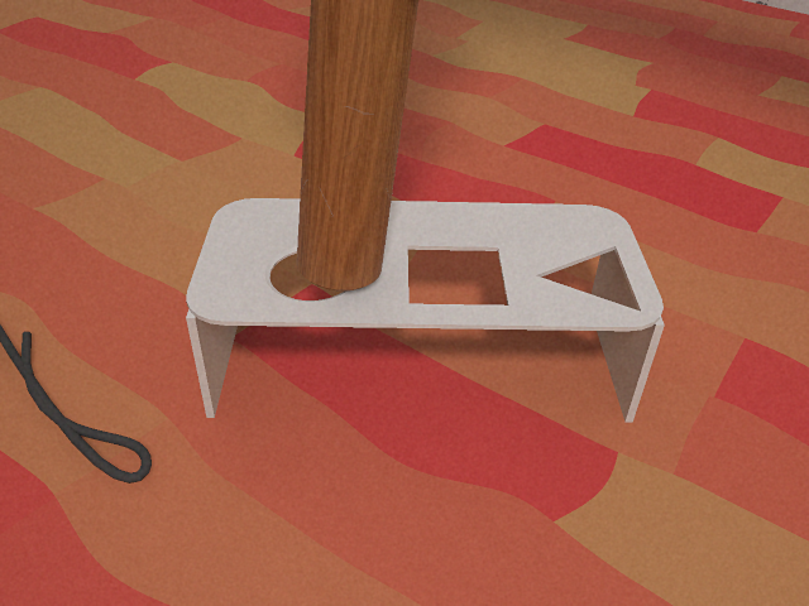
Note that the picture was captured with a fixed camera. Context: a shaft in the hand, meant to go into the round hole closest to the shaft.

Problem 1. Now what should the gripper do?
Tilt the shaft's tail end 6° left, pivoting on its tip. Move the shaft 9.5 mm left and 2.3 mm to the far side. Then push it straight in.
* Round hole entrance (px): (312, 271)
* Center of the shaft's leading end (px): (339, 268)
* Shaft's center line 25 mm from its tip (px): (344, 209)
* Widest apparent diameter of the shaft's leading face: 74 px
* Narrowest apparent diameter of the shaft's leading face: 42 px
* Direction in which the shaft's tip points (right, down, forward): [-0.14, 0.80, 0.59]
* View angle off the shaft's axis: 55°
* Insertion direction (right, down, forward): [-0.03, 0.78, 0.63]
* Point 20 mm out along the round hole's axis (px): (309, 225)
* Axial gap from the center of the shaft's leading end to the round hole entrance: 2.5 mm
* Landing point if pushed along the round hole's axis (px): (339, 274)
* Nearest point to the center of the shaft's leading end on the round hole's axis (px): (312, 266)
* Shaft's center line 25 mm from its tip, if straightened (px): (337, 210)
